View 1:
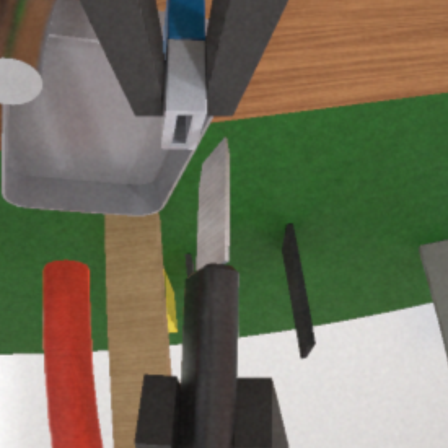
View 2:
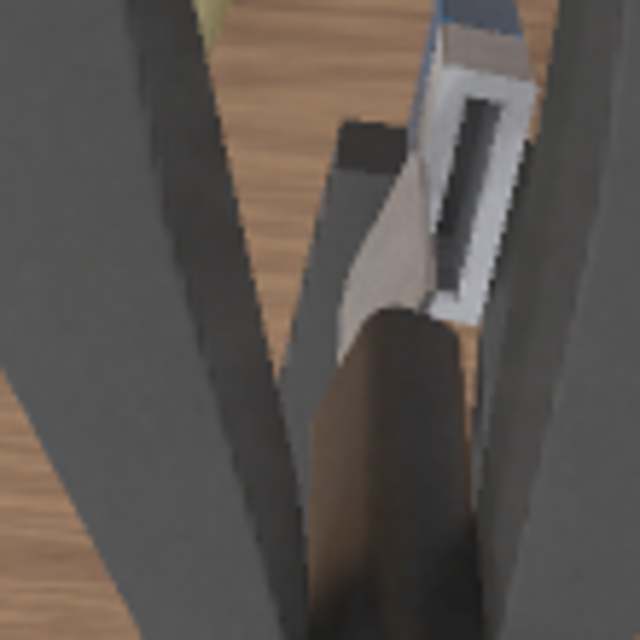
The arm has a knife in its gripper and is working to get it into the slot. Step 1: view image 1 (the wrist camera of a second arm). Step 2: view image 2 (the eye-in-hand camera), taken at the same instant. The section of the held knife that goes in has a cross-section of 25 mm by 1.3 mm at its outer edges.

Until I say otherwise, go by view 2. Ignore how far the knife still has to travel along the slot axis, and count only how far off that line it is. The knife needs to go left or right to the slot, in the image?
Right

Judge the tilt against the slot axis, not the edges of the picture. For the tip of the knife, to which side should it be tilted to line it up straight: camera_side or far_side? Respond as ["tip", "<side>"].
["tip", "far_side"]

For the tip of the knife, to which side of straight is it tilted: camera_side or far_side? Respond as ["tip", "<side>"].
["tip", "camera_side"]

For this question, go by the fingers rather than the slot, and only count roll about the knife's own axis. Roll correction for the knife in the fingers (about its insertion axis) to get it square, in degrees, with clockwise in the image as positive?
-25.5°

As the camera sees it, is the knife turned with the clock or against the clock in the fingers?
with

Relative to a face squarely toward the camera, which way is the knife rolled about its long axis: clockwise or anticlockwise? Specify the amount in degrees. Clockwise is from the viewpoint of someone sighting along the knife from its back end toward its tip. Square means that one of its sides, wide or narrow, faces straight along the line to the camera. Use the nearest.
25.5° clockwise

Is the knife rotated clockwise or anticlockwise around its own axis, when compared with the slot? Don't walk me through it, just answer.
clockwise

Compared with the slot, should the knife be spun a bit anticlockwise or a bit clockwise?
anticlockwise

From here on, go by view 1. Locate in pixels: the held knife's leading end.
(214, 151)

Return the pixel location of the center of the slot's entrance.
(181, 131)

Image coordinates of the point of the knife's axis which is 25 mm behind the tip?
(212, 221)

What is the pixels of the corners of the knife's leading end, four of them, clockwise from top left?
(224, 137), (226, 138), (204, 163), (202, 163)

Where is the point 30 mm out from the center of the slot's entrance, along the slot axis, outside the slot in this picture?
(181, 218)

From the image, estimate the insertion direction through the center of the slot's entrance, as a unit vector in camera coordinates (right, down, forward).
[0.00, -0.93, 0.36]

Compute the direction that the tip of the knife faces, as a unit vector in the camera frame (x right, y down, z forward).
[0.04, -0.87, 0.49]

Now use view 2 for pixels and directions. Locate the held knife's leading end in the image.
(382, 214)

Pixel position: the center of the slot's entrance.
(462, 198)

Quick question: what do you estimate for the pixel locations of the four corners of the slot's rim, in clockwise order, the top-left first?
(467, 97), (503, 104), (457, 296), (422, 289)

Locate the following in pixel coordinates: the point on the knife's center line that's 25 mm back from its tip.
(384, 309)

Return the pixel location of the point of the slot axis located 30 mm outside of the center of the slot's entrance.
(469, 276)

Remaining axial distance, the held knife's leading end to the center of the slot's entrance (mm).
7 mm

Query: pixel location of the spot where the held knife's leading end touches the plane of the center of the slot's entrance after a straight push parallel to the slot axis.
(382, 197)

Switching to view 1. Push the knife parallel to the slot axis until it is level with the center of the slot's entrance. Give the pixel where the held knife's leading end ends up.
(213, 130)
